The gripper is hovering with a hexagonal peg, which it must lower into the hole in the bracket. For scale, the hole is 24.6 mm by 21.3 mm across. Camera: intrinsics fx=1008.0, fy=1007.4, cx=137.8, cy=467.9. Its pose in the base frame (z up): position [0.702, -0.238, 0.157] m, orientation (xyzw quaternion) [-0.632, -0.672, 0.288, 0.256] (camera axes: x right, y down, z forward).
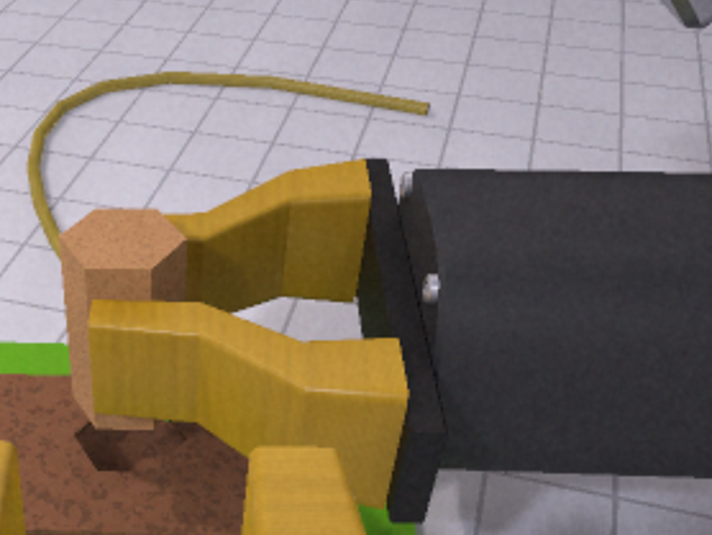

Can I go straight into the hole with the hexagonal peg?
Yes. It's lined up and straight, so slide it straight in.
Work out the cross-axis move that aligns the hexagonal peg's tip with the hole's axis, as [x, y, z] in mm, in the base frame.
[0.0, 0.1, 0.0]
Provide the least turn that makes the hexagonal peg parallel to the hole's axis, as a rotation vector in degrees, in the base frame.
[0, 0, 0]
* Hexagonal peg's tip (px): [128, 396]
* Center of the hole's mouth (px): [130, 437]
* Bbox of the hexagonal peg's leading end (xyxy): [75, 365, 181, 430]
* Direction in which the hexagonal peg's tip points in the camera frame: [0.02, 0.71, 0.70]
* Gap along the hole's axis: 11.5 mm
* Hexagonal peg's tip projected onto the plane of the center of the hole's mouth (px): [129, 437]
